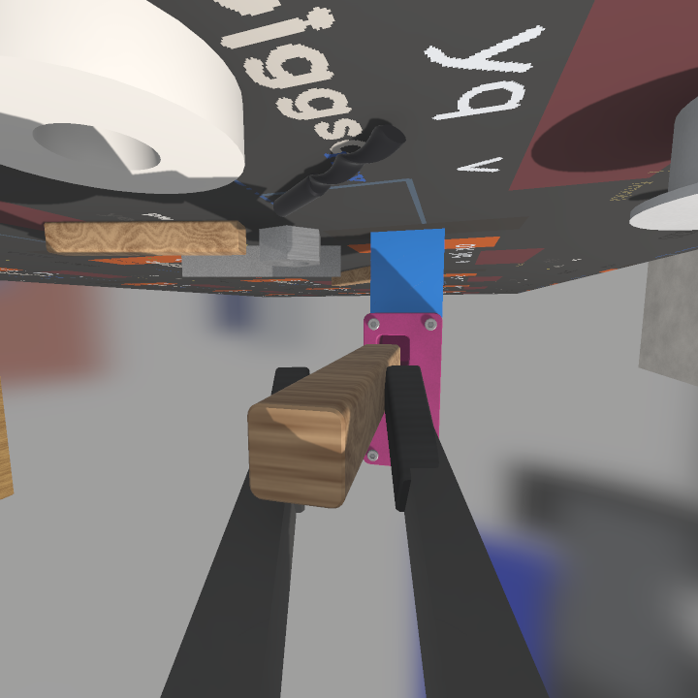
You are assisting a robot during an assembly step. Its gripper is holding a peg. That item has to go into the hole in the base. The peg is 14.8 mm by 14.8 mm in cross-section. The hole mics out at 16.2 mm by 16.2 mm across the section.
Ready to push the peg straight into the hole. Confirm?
Yes. It's lined up and straight, so push it straight in.
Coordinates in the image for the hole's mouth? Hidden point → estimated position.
(392, 351)
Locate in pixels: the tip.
(381, 362)
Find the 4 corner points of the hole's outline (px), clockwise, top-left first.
(376, 335), (409, 335), (408, 367), (376, 366)
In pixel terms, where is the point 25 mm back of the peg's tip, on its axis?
(371, 373)
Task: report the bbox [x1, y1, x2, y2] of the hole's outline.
[376, 335, 409, 367]
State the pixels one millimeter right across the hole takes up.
2.0
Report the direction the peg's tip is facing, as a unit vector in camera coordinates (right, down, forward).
[0.24, -0.12, 0.96]
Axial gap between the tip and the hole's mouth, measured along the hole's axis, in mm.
Can't tell exactly when looking along the axis: probably 39 to 58 mm. A look from the side would settle it.
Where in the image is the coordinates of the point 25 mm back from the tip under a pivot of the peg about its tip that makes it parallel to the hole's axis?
(371, 373)
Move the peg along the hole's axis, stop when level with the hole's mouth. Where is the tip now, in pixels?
(392, 351)
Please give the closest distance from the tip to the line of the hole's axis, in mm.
0.3
